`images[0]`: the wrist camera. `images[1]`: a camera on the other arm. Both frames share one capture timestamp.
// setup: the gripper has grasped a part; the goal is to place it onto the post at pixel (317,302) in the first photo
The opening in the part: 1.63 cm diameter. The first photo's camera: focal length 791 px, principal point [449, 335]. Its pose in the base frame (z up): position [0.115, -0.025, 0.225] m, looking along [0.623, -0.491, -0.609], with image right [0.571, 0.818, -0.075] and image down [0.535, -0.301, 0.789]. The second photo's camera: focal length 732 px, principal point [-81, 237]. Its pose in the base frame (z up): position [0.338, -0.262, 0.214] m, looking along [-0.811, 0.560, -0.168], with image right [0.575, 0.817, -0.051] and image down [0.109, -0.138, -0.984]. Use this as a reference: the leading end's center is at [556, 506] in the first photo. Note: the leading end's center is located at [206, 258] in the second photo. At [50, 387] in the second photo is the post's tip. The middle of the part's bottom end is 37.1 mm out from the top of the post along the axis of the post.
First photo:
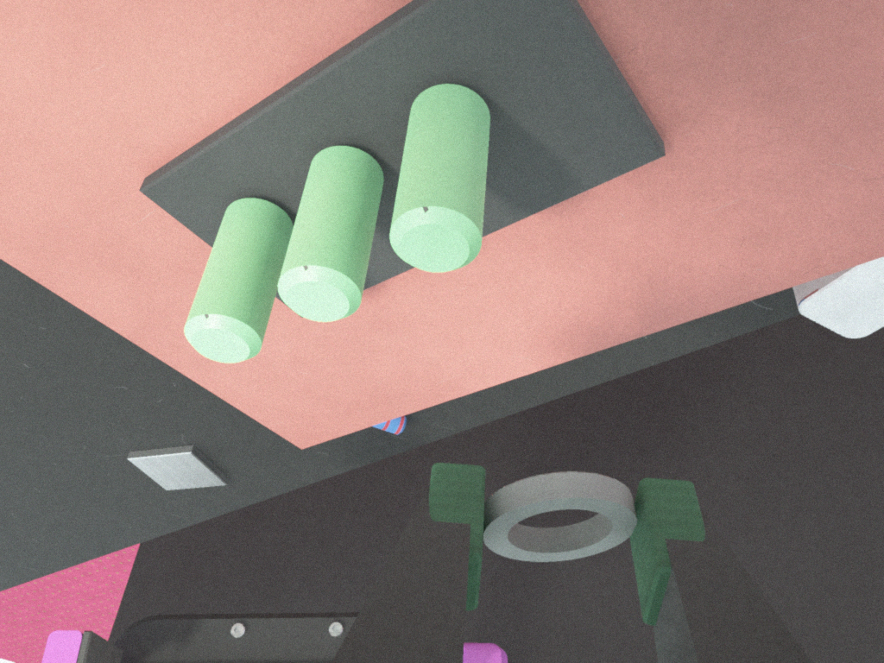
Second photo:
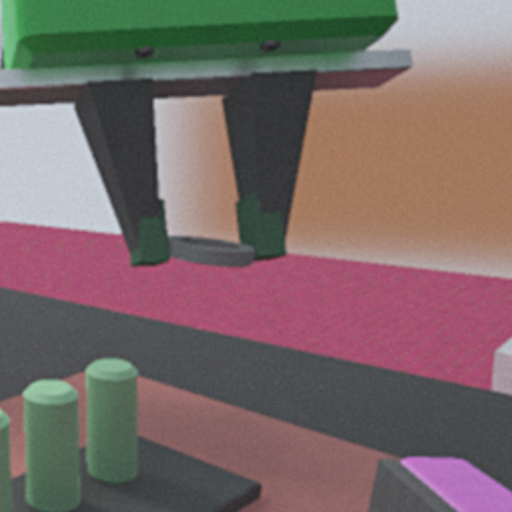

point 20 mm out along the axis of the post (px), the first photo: [297, 391]
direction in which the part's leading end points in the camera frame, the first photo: [-0.05, -0.79, 0.61]
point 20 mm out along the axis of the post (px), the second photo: [49, 322]
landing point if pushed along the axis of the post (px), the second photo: [204, 382]
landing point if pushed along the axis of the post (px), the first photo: [554, 323]
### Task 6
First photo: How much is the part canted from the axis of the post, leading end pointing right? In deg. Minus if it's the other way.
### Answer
-7
